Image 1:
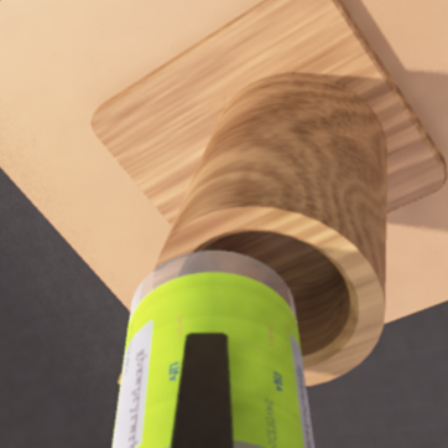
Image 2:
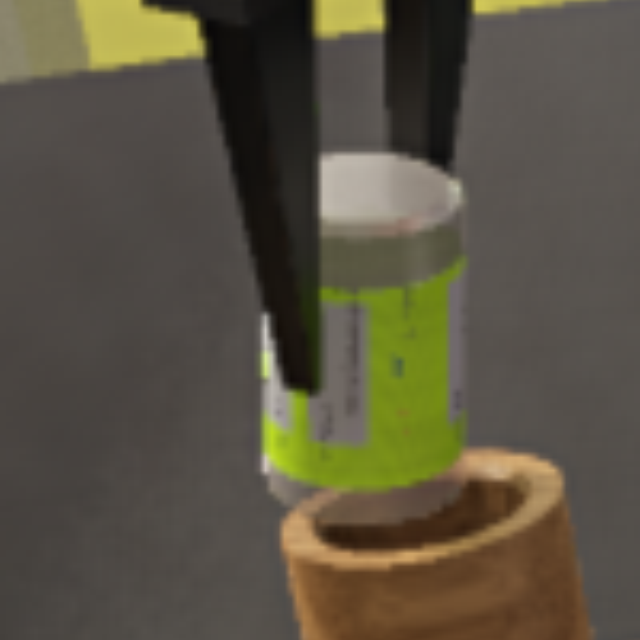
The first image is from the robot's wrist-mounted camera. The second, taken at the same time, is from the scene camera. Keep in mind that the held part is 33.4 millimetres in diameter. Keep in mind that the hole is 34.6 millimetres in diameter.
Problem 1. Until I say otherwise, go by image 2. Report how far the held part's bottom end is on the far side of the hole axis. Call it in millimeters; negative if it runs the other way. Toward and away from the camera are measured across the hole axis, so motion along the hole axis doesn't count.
5.9
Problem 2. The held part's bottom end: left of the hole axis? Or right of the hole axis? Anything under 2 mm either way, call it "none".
Left
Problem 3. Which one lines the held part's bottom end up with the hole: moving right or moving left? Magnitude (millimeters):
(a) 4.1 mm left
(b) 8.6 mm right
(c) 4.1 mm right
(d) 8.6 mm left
b
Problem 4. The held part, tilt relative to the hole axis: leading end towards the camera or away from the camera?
Away
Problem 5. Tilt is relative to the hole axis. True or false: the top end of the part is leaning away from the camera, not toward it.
False
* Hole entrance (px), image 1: (265, 303)
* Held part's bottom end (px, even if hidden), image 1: (213, 308)
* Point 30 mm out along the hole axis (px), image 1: (239, 421)
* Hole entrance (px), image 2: (422, 507)
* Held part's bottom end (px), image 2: (366, 488)
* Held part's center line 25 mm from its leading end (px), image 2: (363, 355)
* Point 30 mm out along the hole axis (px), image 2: (388, 341)
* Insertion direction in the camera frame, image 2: [0.16, 0.93, 0.34]
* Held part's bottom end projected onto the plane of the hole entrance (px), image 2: (369, 505)
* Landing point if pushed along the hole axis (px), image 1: (216, 297)
